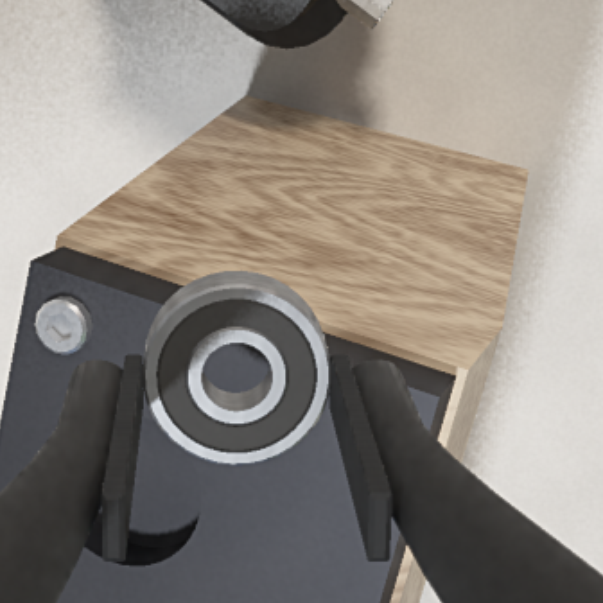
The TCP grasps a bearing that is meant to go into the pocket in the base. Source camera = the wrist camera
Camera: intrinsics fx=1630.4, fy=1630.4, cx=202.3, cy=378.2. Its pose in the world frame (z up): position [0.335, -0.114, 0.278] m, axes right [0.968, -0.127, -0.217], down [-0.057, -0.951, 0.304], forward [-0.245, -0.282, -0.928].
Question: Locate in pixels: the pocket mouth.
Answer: [124, 489]
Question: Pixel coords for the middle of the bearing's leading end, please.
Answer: [235, 359]
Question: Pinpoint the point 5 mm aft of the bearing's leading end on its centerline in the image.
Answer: [236, 374]
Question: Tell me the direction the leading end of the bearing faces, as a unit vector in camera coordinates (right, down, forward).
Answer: [0.00, -0.28, 0.96]
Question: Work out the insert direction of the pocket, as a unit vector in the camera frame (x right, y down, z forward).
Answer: [0.35, -0.26, 0.90]
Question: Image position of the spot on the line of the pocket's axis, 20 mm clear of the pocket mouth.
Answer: [43, 555]
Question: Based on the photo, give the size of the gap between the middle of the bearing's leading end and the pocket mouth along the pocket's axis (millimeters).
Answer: 13.9 mm
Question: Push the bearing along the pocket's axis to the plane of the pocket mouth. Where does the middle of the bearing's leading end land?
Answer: [281, 325]
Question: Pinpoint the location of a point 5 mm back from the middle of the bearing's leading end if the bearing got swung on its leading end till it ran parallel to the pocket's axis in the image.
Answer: [217, 373]
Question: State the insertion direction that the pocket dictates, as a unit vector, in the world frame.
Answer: [0.13, -0.05, -0.99]
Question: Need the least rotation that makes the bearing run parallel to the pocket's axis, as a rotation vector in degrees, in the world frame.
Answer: [-3, -20, 1]
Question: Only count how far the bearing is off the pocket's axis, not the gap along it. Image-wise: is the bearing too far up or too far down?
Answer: Too far up
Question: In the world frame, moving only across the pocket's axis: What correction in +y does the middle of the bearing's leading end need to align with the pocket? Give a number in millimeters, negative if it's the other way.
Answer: -17.7
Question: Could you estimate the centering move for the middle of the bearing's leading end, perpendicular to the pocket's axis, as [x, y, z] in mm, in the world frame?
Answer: [-19.7, -17.7, -1.8]
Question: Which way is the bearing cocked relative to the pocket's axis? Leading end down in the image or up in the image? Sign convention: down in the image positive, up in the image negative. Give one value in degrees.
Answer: 0
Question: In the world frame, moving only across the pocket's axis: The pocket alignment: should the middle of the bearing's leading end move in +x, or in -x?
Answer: -x
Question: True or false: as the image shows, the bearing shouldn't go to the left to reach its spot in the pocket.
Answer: False
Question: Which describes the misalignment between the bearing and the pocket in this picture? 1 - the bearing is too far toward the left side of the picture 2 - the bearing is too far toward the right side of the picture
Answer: 2
